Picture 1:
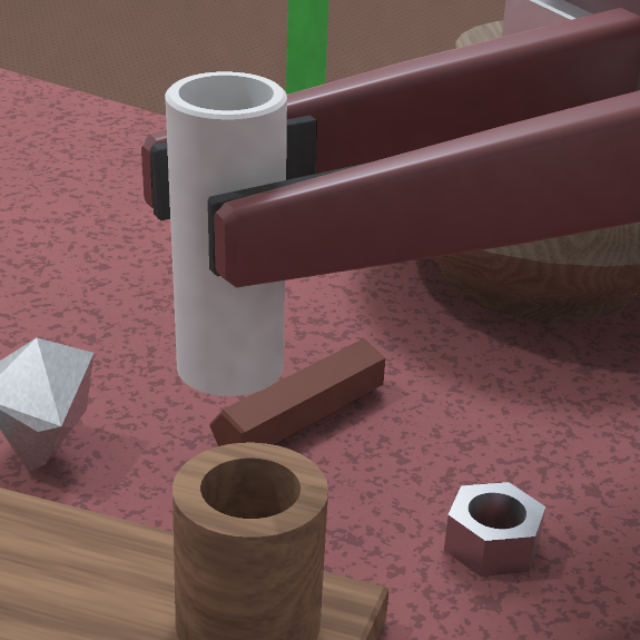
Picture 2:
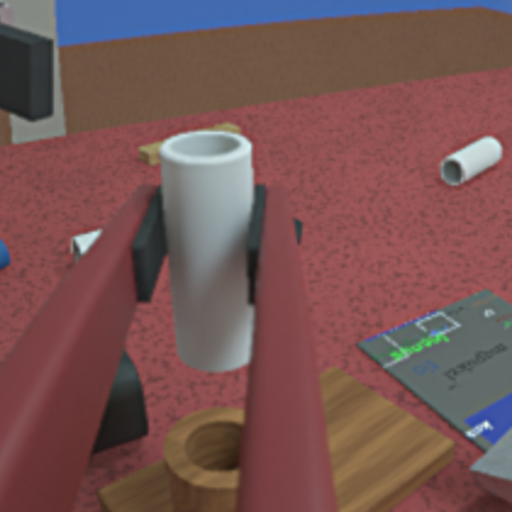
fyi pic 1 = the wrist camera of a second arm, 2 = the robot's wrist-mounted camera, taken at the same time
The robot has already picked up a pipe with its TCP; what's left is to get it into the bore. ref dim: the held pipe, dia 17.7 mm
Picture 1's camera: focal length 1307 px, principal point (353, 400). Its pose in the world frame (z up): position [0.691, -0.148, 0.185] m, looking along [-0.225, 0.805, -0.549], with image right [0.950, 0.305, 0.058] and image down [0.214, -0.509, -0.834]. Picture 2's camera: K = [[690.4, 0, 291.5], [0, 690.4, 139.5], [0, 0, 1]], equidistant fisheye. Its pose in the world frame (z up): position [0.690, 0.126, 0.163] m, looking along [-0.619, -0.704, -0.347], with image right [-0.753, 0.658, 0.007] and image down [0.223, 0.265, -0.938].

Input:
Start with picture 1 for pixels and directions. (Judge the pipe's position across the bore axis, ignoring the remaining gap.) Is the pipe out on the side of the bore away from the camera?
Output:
No
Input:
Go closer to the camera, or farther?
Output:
Farther.
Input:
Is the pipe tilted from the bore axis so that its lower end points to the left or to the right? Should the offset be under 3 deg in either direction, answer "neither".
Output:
neither
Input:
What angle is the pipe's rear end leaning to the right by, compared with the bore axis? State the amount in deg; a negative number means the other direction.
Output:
-1
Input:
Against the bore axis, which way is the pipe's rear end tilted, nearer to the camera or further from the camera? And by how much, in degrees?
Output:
nearer, 1 deg
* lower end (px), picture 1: (230, 366)
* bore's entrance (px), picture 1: (250, 487)
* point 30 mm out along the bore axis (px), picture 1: (253, 343)
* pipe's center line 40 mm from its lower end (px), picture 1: (226, 140)
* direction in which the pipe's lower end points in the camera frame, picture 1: [-0.04, 0.82, 0.57]
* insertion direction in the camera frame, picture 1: [-0.06, 0.83, 0.55]
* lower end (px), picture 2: (216, 347)
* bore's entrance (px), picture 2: (221, 445)
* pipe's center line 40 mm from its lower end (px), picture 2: (206, 180)
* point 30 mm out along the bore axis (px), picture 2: (214, 348)
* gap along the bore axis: 26.8 mm
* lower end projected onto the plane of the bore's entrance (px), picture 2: (222, 433)
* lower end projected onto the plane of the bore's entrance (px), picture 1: (229, 494)
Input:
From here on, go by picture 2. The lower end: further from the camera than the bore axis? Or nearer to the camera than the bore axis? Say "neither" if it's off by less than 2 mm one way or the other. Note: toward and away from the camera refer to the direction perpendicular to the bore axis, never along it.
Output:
further
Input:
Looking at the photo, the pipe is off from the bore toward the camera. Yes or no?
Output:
No
